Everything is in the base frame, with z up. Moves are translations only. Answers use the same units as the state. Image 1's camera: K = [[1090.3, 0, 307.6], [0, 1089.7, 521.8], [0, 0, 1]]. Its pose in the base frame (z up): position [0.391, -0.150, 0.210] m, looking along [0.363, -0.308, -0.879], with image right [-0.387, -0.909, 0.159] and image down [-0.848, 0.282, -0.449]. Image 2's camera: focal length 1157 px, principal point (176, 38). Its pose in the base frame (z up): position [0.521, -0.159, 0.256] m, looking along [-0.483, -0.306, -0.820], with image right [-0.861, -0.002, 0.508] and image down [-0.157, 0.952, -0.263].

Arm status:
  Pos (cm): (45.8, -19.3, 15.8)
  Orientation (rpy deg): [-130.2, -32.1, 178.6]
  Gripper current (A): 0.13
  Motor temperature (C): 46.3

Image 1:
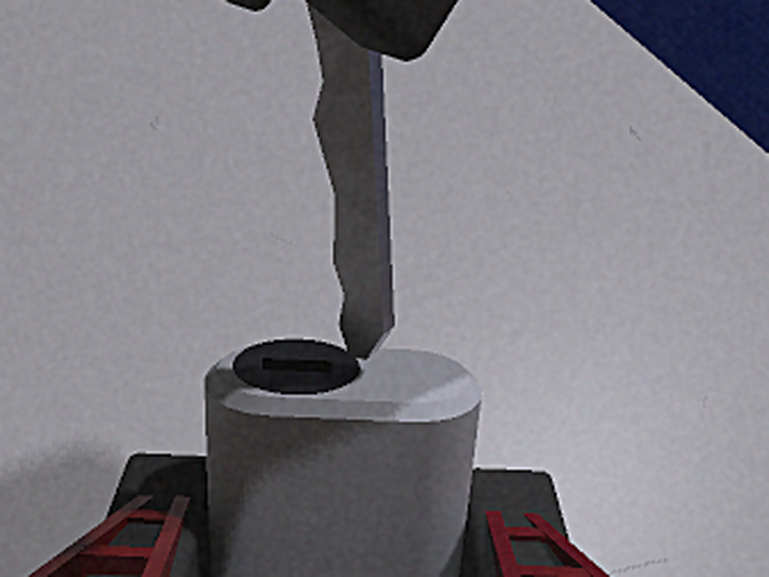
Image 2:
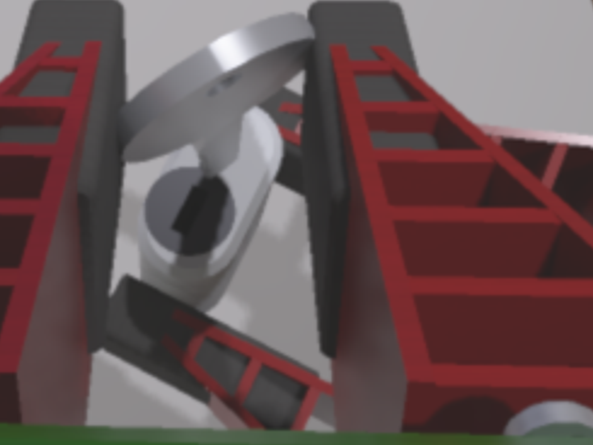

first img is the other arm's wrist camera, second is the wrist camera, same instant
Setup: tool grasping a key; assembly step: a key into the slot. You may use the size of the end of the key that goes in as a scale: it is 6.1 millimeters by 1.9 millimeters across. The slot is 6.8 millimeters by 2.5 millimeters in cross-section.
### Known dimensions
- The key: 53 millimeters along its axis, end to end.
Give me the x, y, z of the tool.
(45.8, -19.3, 15.8)
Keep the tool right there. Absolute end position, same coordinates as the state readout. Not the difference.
(45.8, -19.3, 15.8)
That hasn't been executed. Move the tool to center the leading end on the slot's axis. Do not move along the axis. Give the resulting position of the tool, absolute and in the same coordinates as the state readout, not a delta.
(46.1, -18.8, 15.7)
